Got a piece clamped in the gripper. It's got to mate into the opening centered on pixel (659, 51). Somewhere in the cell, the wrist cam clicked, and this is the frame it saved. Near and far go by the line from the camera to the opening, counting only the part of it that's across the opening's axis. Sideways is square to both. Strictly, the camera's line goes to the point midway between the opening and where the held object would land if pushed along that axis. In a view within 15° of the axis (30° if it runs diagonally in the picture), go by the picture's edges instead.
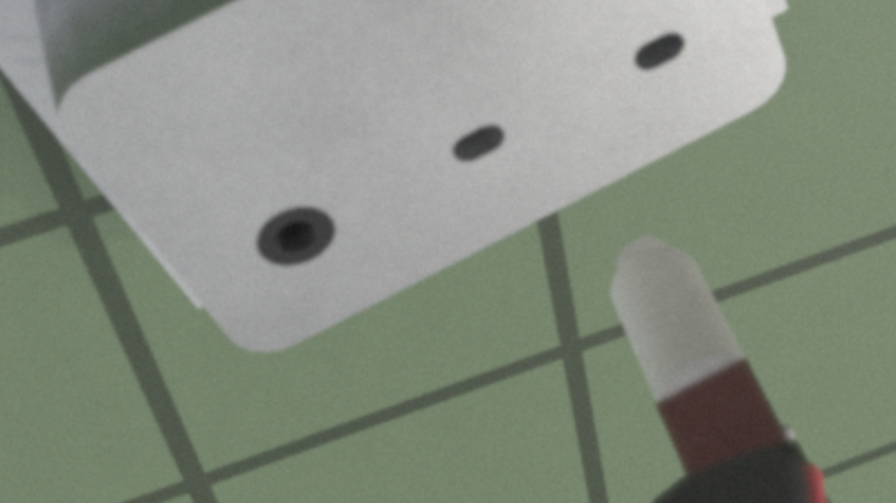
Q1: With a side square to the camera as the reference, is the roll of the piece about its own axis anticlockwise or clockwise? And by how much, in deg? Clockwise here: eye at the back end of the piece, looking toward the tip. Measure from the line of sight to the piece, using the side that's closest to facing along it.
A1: 1.6° anticlockwise
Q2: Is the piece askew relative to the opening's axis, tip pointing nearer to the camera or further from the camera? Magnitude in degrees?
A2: 13.9° further
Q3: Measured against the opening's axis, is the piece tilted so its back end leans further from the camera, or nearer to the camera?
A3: Nearer
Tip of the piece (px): (639, 250)
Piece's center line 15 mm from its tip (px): (688, 353)
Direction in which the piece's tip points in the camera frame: [-0.25, -0.47, 0.85]
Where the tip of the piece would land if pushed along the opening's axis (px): (561, 104)
